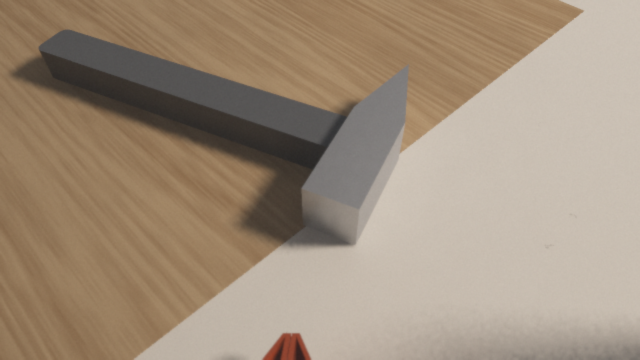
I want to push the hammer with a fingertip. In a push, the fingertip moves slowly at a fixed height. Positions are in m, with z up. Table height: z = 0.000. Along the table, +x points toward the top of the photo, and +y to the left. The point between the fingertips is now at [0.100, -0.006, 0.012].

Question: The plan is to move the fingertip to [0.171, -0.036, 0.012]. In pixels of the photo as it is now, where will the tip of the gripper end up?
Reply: [370, 181]

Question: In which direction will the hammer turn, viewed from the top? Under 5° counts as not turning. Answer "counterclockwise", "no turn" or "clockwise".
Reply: counterclockwise
